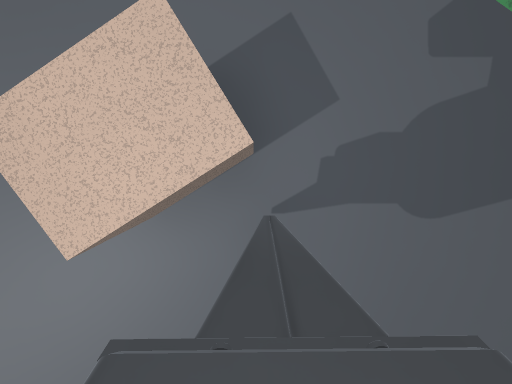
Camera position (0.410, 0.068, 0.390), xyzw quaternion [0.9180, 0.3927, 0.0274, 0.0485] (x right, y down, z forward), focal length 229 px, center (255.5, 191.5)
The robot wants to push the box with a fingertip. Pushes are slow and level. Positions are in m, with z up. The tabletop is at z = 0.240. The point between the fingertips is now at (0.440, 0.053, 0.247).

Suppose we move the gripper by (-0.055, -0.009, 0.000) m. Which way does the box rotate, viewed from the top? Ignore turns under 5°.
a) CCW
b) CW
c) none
c

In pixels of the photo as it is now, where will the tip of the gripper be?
(198, 164)

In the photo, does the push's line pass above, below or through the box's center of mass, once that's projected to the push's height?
Through it

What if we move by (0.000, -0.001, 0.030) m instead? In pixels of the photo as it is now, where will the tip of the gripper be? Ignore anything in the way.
(271, 231)

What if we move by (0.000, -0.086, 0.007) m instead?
(170, 312)
